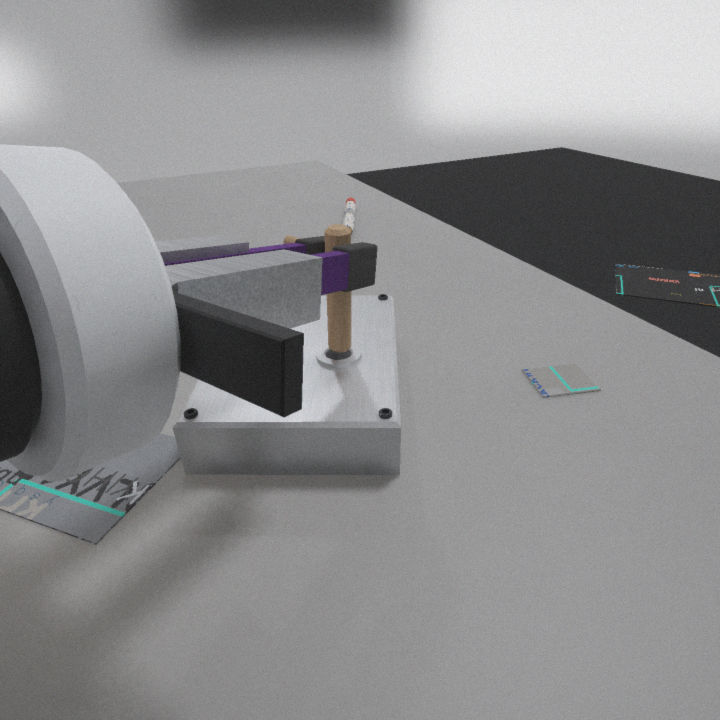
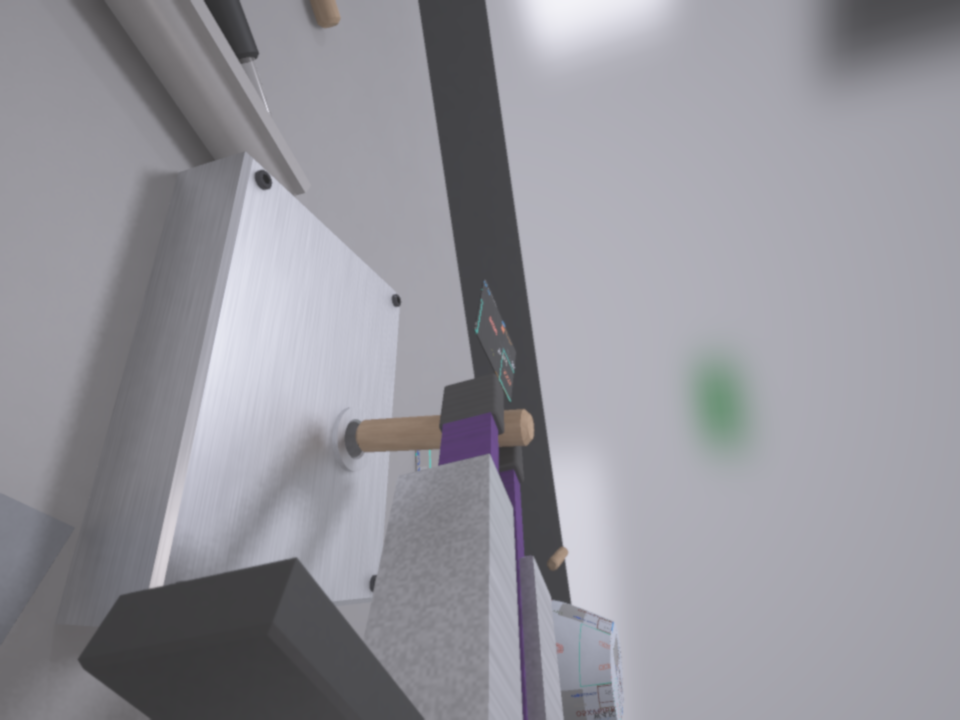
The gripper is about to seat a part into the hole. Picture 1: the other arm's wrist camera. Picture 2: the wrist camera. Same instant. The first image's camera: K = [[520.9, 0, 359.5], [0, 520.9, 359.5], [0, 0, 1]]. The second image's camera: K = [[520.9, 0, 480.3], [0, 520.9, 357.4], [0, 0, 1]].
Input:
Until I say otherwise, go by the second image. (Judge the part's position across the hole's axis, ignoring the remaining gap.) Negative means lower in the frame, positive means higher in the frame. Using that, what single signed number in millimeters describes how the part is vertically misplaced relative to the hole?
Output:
+0.7 mm
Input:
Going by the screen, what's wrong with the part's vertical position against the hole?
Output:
It's high
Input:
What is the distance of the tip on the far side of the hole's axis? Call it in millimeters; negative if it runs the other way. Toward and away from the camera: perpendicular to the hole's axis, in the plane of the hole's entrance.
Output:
0.8
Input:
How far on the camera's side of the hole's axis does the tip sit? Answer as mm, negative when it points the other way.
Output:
-0.8
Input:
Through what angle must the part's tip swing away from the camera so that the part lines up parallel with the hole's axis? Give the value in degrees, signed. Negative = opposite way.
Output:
1
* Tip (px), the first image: x=340, y=348
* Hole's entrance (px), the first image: x=338, y=352
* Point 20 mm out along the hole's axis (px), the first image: x=336, y=310
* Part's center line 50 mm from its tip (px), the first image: x=337, y=236
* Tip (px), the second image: x=361, y=436
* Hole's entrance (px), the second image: x=356, y=439
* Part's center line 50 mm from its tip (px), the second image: x=517, y=427
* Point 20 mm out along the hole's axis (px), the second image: x=414, y=434
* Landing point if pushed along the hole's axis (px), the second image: x=357, y=436
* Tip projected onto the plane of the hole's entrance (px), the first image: x=340, y=351
